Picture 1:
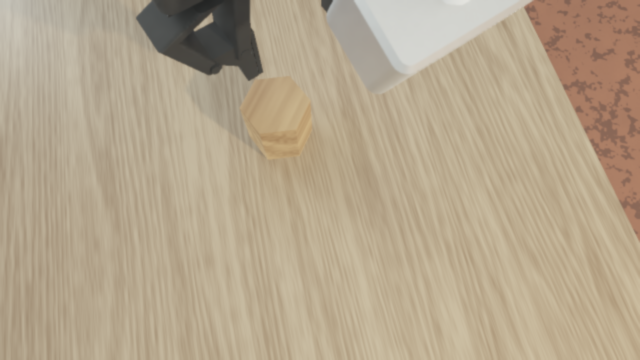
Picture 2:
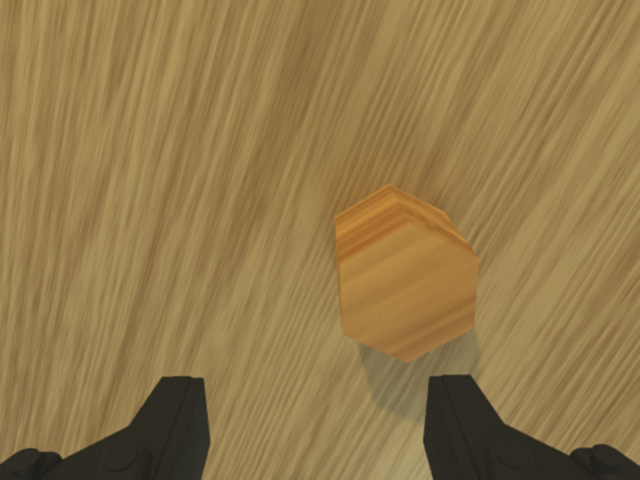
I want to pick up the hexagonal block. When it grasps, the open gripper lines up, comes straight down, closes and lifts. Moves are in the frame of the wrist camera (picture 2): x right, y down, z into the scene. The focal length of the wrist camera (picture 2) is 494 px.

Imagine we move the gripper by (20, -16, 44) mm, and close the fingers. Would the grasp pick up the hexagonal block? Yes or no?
Yes

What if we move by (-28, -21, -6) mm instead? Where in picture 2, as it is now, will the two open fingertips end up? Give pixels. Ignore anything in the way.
(58, 315) and (289, 314)

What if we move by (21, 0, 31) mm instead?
(309, 370) and (476, 369)
